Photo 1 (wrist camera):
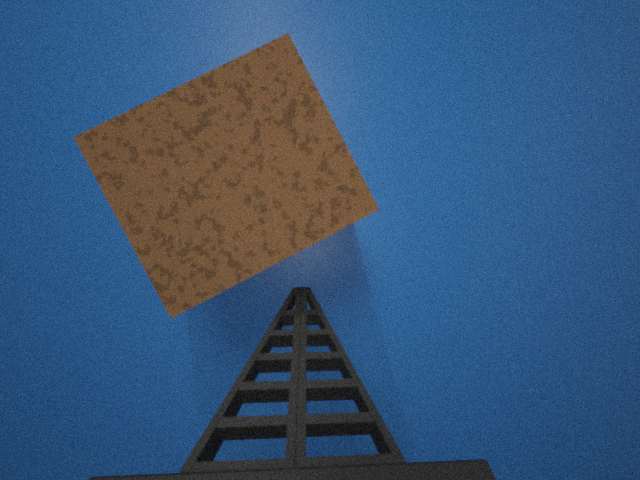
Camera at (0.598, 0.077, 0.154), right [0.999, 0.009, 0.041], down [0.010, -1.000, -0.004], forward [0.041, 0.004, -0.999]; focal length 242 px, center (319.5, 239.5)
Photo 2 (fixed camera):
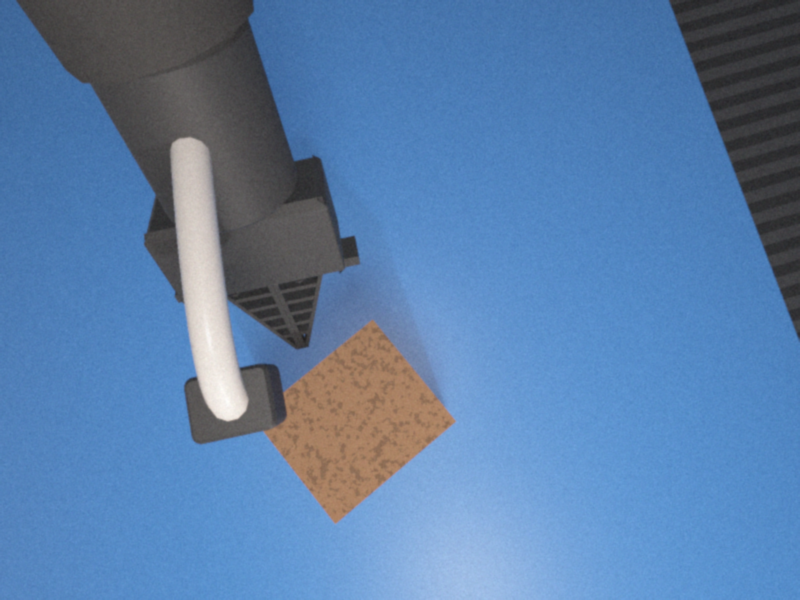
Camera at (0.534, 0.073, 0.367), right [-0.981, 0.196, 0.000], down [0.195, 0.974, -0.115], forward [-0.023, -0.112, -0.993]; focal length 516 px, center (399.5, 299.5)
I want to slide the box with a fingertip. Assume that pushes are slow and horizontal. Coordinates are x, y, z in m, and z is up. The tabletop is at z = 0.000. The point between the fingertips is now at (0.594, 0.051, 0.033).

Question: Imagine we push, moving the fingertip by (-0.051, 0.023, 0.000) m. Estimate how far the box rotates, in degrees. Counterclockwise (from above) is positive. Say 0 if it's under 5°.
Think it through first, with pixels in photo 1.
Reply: The push goes from (301, 291) to (198, 244).
In photo 1, it goes mostly left.
The center of mass is at (249, 190).
The push's line passes below the center of mass.
Pushing left, below the center of mass, turns it clockwise.
Answer: -26
